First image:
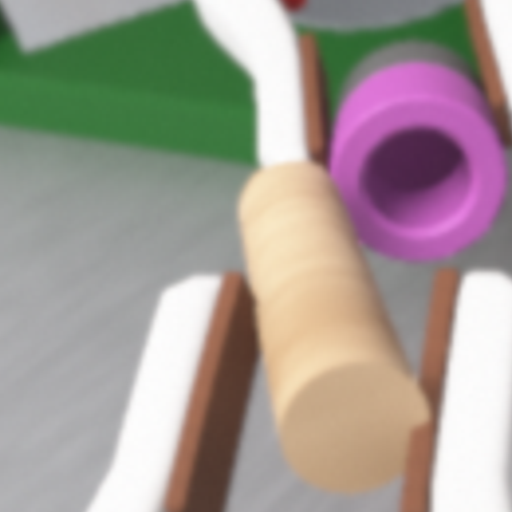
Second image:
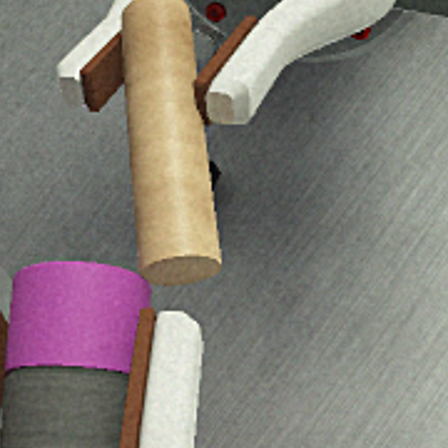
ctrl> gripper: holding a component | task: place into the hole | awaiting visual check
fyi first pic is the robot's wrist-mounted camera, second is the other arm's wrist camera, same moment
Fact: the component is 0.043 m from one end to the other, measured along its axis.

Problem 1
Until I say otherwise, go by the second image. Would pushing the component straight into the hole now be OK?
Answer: No. Tilt the component's rear end 8.7° to the right and 3.6° toward the viewer, pivoting on its leading end. Shift the component 12.9 mm to the left and 4.4 mm away from the viewer. Then slide it straight in.
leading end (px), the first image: (291, 208)
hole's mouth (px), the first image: (419, 182)
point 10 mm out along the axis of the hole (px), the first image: (423, 219)
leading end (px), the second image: (180, 271)
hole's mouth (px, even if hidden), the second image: (82, 282)
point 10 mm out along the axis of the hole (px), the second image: (88, 213)
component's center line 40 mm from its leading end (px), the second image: (156, 32)
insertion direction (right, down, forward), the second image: [-0.02, 0.99, -0.17]
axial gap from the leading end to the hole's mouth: 1.0 mm
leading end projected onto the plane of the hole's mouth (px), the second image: (180, 278)
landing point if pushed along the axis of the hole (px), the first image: (292, 205)

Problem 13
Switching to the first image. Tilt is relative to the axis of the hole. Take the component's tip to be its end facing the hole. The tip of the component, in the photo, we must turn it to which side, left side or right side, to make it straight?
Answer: right

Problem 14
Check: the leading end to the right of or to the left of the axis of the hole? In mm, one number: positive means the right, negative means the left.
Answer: -13.3

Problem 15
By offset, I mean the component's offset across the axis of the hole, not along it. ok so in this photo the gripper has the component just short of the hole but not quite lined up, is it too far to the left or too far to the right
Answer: too far to the left
